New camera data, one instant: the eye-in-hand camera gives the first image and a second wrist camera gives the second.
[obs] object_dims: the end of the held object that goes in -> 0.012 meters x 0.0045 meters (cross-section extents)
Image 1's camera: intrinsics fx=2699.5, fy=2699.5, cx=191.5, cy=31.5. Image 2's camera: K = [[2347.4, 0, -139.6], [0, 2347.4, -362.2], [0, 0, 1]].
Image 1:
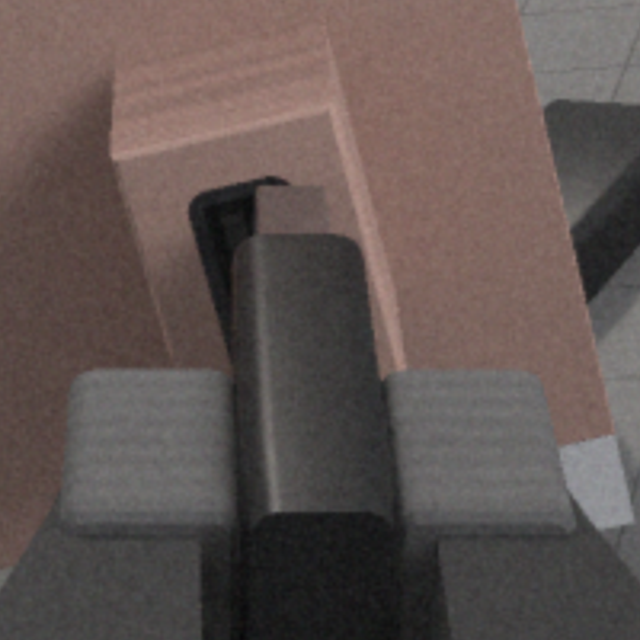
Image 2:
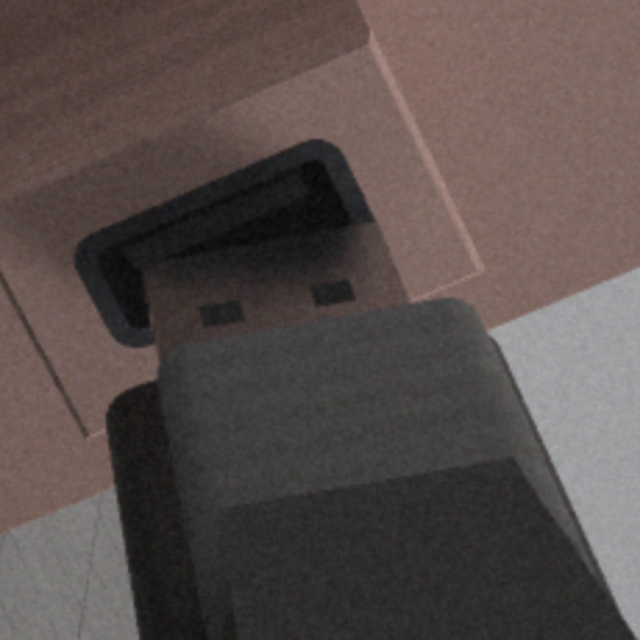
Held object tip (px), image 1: (288, 267)
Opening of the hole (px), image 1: (263, 280)
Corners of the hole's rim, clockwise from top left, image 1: (202, 206), (277, 189), (322, 353), (249, 370)
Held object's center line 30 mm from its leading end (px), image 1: (309, 526)
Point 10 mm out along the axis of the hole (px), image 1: (267, 358)
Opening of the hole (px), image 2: (225, 244)
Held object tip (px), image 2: (265, 279)
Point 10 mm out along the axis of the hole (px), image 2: (256, 358)
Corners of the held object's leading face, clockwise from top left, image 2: (138, 262), (378, 218), (391, 297), (154, 340)
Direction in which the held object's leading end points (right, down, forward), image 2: [0.00, -0.28, 0.96]
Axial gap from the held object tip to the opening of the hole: 1.2 mm
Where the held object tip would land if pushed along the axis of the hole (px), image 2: (261, 267)
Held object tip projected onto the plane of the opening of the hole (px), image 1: (288, 259)
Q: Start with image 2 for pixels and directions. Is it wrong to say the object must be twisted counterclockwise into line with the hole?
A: No
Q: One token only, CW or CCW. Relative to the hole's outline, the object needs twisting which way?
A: CCW
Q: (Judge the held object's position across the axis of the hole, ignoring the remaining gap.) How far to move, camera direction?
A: 1.7 mm toward the camera.
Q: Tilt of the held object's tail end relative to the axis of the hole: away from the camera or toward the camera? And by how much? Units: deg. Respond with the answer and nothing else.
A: 0°
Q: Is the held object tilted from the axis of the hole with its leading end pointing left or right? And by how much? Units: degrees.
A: 0°
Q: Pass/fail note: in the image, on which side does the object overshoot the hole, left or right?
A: Right
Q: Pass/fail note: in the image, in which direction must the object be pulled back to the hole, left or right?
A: Left
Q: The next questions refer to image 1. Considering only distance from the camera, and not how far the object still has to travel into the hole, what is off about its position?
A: It is too close to the camera
